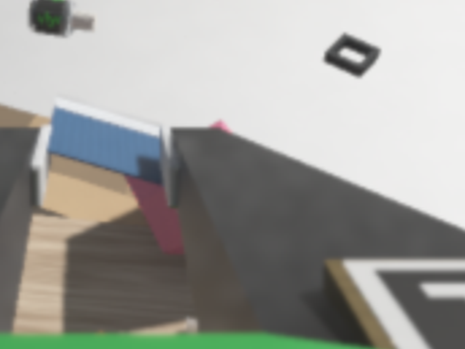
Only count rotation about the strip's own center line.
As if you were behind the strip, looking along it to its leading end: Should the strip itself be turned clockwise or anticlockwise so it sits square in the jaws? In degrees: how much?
anticlockwise, 17°
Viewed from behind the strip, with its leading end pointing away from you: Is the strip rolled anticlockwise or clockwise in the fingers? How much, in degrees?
clockwise, 17°
